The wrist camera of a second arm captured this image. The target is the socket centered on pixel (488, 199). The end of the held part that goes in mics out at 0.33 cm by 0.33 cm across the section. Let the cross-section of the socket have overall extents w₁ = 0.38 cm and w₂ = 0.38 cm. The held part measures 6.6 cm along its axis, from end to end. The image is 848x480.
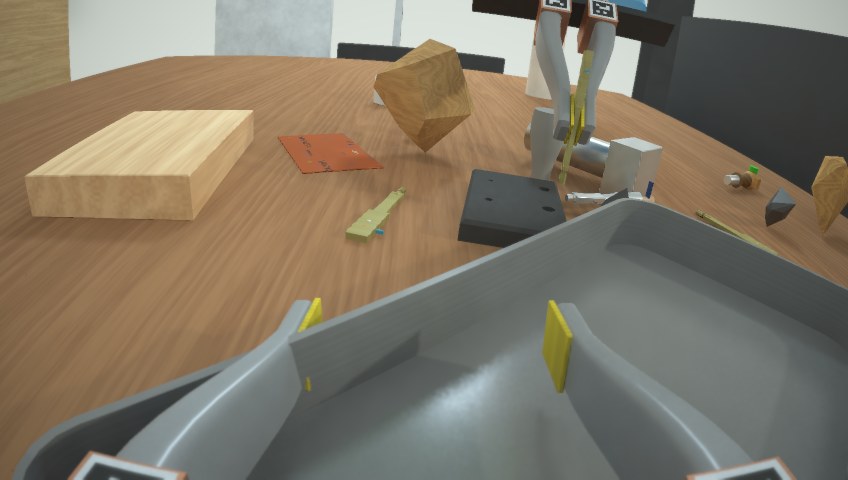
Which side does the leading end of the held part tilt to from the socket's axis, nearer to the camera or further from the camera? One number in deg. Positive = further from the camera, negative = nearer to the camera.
-5

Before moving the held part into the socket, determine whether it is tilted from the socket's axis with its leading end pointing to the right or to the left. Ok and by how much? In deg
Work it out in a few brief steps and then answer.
Leading end at (561, 183)
50 mm back along its center line: (582, 83)
If it were straight, that would be at (580, 83)
The difference has a component of 3.1 px to the right
At about 2.11 px/mm, that's 3.1 / 2.11 = 1.5 mm
Its top leans asin(1.5 / 50) = 2° that way, so its leading end points to the left
Final answer: 2° left

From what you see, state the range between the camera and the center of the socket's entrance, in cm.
24.2 cm

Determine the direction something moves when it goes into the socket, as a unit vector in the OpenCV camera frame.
[-0.10, 0.89, 0.44]

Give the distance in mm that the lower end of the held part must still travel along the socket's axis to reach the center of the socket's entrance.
13.9 mm

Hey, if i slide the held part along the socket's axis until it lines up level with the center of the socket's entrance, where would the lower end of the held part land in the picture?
(555, 209)
